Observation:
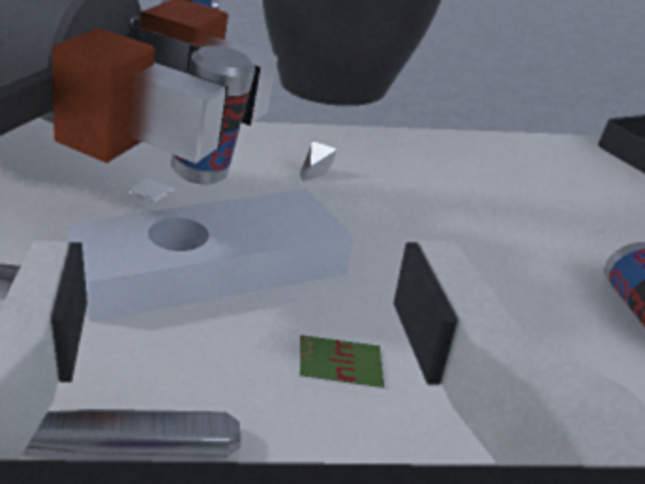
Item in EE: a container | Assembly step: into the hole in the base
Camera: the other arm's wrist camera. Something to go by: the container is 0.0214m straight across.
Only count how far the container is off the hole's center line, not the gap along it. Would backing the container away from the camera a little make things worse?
No

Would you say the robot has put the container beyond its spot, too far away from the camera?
No

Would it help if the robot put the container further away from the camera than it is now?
Yes

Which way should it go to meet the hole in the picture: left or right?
Left

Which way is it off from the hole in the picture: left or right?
Right

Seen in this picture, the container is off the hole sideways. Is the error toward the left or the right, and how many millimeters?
Toward the right, 6.2 mm

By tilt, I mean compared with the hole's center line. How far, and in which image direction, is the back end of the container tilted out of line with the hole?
7.9° to the right

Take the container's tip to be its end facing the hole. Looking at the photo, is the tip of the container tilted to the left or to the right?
To the left.
